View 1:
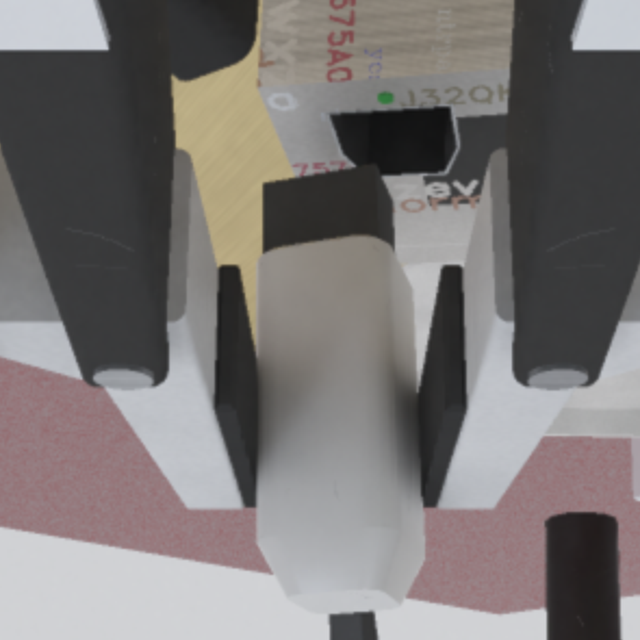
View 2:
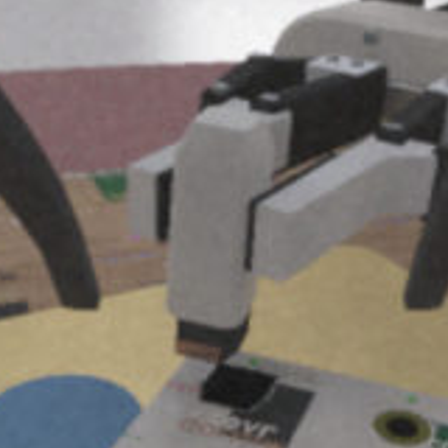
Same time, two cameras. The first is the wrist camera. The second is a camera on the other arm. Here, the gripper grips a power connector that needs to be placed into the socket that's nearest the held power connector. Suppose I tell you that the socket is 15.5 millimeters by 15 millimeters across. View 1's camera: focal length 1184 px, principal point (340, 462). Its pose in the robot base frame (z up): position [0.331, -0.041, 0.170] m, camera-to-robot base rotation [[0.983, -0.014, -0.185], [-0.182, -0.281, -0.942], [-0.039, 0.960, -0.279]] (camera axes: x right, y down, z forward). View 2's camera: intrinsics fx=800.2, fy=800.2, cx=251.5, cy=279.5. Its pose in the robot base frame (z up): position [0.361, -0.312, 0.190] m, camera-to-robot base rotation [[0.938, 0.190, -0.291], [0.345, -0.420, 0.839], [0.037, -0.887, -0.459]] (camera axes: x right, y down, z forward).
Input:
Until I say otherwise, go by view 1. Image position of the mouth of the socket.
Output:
(397, 143)

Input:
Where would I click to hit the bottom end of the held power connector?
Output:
(335, 202)

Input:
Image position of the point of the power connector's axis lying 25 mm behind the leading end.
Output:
(339, 387)

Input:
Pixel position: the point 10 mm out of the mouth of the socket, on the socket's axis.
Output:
(395, 213)

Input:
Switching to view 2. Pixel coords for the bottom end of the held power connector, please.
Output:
(208, 342)

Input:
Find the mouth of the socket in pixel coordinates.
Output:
(236, 387)

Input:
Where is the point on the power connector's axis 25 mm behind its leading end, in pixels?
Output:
(217, 240)

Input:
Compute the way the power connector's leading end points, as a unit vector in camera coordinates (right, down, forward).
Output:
[-0.10, 0.88, 0.47]

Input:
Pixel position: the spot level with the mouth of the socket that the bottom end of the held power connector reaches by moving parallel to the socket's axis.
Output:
(207, 375)

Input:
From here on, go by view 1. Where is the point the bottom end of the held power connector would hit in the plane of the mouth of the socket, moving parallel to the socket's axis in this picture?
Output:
(338, 141)

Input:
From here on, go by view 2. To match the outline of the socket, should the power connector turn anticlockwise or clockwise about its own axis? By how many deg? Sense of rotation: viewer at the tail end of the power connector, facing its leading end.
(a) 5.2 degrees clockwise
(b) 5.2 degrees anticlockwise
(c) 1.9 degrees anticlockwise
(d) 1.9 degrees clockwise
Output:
a

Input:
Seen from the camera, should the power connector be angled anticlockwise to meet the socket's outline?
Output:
No

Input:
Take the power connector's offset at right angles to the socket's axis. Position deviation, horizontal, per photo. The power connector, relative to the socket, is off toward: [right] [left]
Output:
Left

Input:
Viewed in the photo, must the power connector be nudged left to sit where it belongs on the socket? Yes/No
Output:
No

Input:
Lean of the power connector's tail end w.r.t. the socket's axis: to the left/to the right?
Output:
Right

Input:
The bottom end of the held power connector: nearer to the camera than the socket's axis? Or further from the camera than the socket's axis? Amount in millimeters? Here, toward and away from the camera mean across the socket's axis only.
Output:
4.2 mm further

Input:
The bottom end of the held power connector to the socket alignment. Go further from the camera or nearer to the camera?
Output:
Nearer

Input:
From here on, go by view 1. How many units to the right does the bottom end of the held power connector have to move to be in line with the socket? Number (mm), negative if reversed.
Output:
+7.7

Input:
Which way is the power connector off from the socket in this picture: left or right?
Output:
left
